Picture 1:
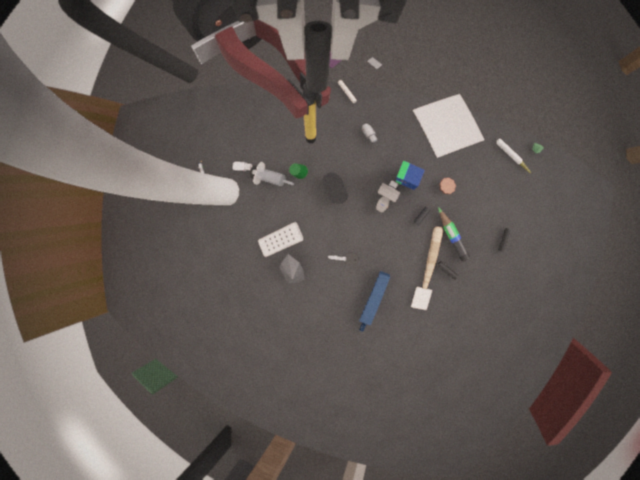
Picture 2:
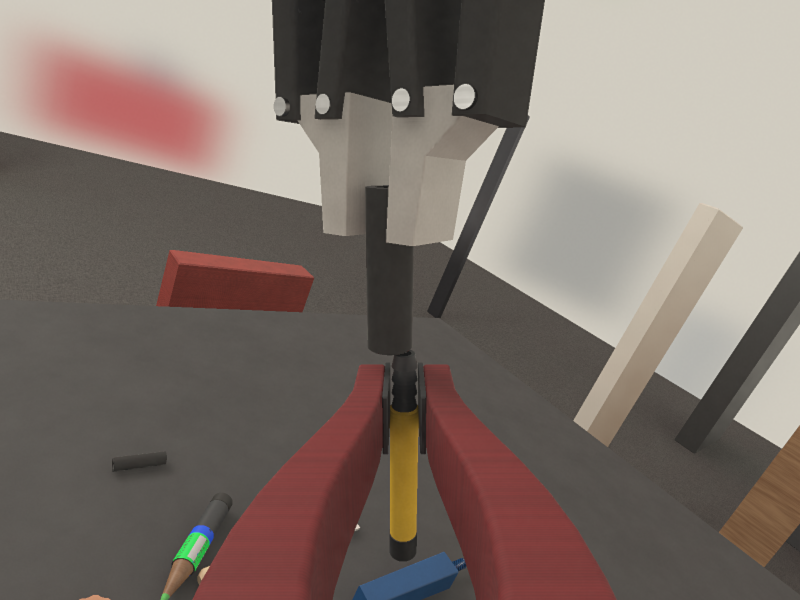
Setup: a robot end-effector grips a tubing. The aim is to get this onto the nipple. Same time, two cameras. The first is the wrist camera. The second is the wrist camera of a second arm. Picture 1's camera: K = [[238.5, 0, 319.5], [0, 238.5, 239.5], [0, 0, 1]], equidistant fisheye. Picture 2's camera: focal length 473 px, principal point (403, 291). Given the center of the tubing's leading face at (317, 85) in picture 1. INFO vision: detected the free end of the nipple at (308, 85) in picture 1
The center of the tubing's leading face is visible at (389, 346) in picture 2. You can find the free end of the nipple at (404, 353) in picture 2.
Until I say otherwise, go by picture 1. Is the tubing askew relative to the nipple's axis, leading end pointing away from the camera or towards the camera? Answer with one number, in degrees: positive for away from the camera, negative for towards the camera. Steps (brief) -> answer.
If it were straight, the tubing would be seen about 42° from end-on
It's seen about 41° from end-on
Its rear end leans 42 - 41 = 1° towards the camera, so its leading end points away from the camera
=> 1
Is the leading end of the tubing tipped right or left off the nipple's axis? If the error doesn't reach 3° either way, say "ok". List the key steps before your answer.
Leading end at (317, 85)
30 mm back along its center line: (317, 48)
If it were straight, that would be at (317, 48)
The difference has a component of 0.6 px right
At about 2.06 px/mm, that's 0.6 / 2.06 = 0.3 mm
Its rear end leans asin(0.3 / 30) = 1° that way, so its leading end points left
=> ok
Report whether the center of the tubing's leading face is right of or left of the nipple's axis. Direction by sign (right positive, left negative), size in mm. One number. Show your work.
Leading end at (317, 85), nipple at (308, 85)
Gap along the axis ≈ 0.6 mm
Pushed straight on, it lands at (317, 85)
Its miss has a component of 8.8 px right
Scale that way ≈ 1.7 px/mm
Offset = 8.8 / 1.7 = 5.2 mm
=> 5.2
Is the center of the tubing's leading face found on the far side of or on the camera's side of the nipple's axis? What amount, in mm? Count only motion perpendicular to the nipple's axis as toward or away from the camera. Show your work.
Picture 1: leading end at (317, 85), nipple at (308, 85)
Picture 2: leading end at (389, 346), nipple at (404, 353)
Let g be the gap along the axis, d the offset away from picture 1's camera, and s the offset to the right in picture 1
s ≈ 5.2 mm
In picture 1 it looks 0.1 mm out along the axis: 0.67 g + 0.74 d - 0.02 s = 0.1
In picture 2 it looks 1.8 mm out along the axis: 0.91 g - 0.35 d + 0.23 s = 1.8
Solving: g = 0.6 mm, d = -0.2 mm
=> 0.2 mm to the camera's side
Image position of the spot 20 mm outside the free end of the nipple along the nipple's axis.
(307, 62)
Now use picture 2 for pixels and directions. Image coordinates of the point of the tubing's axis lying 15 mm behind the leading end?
(389, 295)
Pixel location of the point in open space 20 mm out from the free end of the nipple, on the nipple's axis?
(405, 283)
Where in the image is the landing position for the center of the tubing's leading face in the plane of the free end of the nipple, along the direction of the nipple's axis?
(389, 348)
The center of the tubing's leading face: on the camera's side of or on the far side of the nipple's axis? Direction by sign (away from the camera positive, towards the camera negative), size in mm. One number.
3.1
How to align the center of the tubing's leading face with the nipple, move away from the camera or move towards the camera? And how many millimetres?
3.1 mm towards
